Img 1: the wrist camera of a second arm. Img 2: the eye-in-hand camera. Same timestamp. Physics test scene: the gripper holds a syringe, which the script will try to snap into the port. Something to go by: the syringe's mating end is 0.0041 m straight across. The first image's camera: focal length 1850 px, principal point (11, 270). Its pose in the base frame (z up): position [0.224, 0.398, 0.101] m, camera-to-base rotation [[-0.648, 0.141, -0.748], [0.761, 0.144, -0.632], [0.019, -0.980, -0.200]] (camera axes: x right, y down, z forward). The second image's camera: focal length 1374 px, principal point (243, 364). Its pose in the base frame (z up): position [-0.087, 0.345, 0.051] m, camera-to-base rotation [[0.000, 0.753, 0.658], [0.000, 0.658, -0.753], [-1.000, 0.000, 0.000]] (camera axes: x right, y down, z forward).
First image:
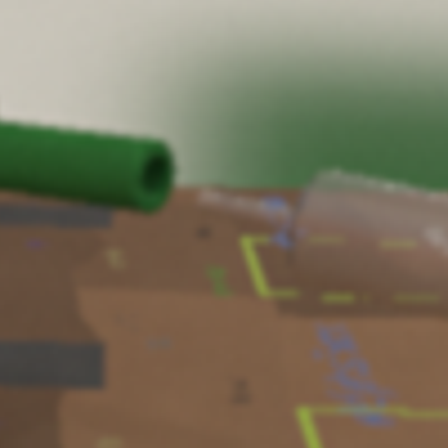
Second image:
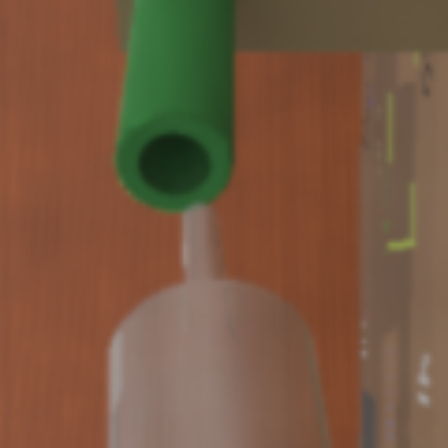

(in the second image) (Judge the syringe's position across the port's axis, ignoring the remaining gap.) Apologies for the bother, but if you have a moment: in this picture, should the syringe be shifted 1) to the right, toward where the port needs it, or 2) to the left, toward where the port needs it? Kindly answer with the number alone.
2
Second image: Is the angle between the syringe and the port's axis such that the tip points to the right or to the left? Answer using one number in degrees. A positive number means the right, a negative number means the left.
-4
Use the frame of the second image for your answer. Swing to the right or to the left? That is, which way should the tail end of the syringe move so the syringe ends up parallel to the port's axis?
left
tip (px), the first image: (203, 201)
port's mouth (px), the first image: (155, 176)
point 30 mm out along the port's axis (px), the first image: (322, 199)
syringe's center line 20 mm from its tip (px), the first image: (314, 227)
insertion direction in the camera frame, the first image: [-0.77, -0.14, 0.62]
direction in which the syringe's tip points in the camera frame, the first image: [-0.76, -0.21, 0.61]
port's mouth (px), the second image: (174, 165)
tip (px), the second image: (199, 217)
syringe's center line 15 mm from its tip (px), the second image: (208, 316)
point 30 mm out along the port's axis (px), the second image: (160, 358)
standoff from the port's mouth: 9 mm
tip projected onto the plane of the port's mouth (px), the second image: (202, 165)
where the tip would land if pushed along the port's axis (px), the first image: (154, 194)
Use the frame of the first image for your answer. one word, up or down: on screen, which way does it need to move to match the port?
up
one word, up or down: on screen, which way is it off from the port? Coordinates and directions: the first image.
down
